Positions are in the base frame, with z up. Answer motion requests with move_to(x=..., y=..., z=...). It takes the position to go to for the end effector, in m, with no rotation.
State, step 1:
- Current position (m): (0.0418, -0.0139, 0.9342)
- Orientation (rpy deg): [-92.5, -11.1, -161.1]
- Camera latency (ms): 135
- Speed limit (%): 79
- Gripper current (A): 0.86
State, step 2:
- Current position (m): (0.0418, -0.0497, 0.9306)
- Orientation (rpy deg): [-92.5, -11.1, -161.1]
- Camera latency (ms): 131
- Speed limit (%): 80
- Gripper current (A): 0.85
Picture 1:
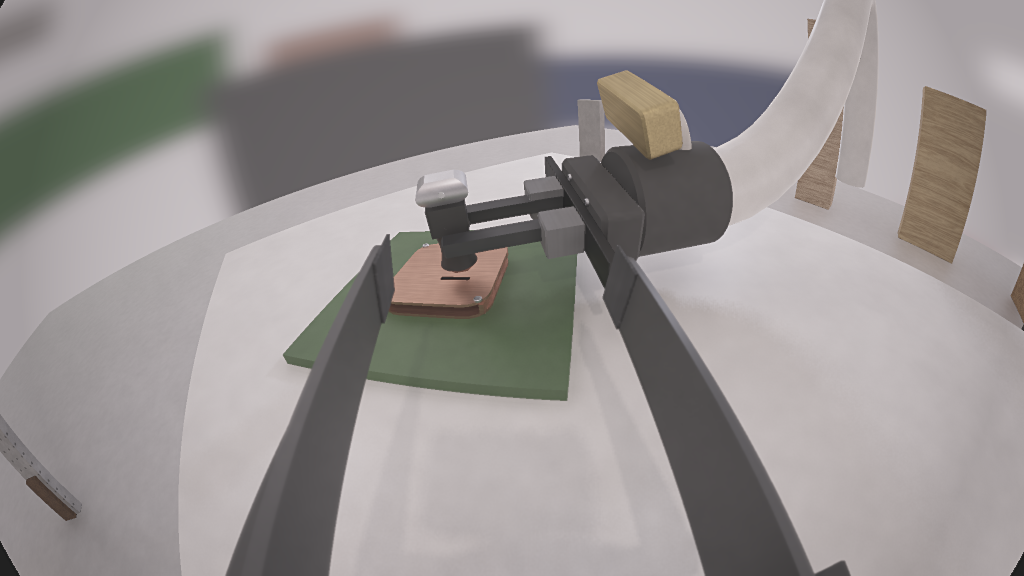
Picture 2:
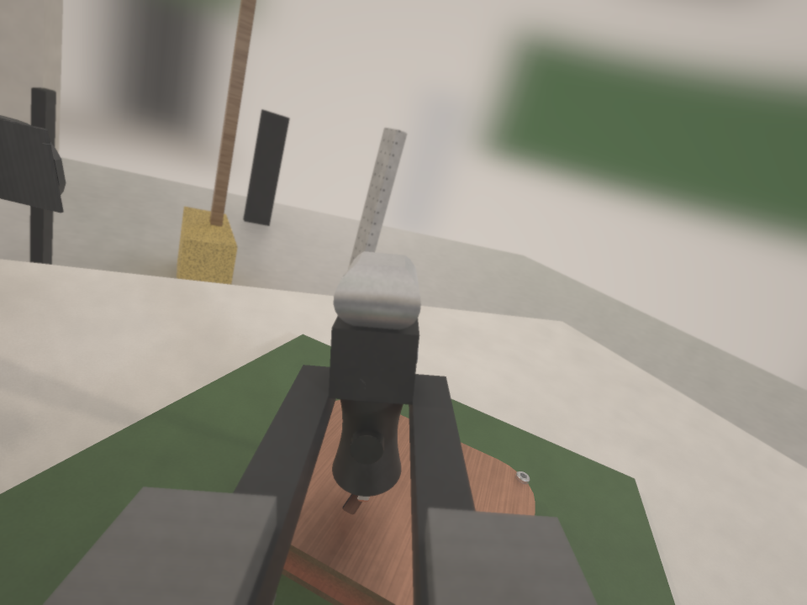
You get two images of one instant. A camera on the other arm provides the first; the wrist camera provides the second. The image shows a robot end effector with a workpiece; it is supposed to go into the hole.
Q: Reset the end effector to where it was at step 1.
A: move_to(x=0.0418, y=-0.0139, z=0.9342)
